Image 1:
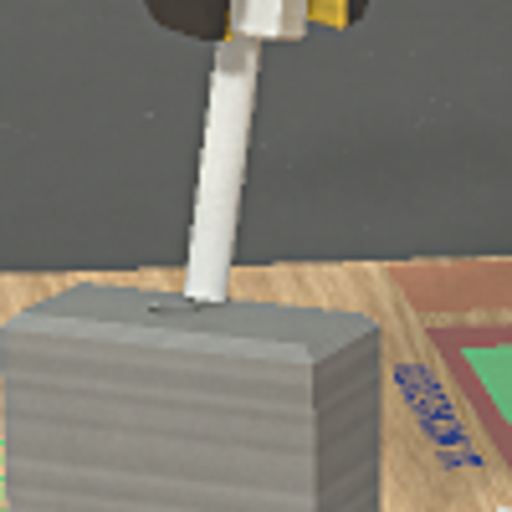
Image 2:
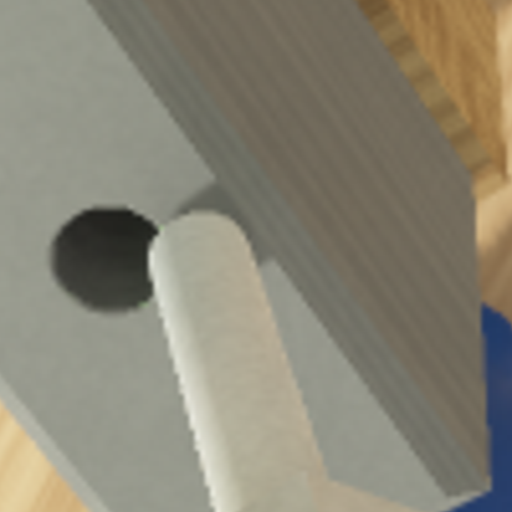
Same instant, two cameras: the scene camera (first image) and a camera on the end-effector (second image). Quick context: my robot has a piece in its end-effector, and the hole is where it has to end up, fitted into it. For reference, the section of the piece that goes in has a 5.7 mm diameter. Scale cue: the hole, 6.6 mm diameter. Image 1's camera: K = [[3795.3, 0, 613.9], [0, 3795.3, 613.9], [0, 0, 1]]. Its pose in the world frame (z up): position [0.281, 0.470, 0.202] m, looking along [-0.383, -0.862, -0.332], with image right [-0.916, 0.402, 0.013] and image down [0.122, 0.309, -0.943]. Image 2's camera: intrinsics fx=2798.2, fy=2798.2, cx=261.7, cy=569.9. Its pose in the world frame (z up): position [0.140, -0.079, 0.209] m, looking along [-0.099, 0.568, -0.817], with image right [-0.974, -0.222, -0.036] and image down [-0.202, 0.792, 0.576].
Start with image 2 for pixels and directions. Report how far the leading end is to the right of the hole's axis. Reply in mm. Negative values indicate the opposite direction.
4.9
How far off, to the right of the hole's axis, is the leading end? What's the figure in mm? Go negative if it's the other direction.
4.9
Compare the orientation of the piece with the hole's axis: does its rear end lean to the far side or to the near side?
near side
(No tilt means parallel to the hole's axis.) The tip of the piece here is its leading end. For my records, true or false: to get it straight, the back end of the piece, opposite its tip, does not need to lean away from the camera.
False
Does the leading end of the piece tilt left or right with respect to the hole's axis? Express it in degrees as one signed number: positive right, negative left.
-11
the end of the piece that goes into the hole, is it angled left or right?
left
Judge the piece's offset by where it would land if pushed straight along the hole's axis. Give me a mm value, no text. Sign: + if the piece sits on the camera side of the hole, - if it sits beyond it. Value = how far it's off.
1.4
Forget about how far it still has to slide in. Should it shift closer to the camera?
No
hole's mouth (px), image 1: (175, 308)
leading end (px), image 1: (205, 297)
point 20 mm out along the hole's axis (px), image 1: (171, 161)
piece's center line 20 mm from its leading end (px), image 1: (225, 149)
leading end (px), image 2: (199, 258)
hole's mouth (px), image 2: (111, 260)
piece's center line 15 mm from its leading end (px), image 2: (240, 392)
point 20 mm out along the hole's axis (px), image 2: (79, 453)
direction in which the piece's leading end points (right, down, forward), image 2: [-0.16, -0.55, 0.82]
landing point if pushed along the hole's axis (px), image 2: (200, 251)
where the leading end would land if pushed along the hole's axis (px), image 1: (205, 302)
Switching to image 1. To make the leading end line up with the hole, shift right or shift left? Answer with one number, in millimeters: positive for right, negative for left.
-4.0
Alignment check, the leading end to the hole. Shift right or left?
left
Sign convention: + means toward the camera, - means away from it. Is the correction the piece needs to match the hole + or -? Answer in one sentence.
The correction is +.
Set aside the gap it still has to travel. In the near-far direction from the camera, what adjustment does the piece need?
Move it nearer the camera.
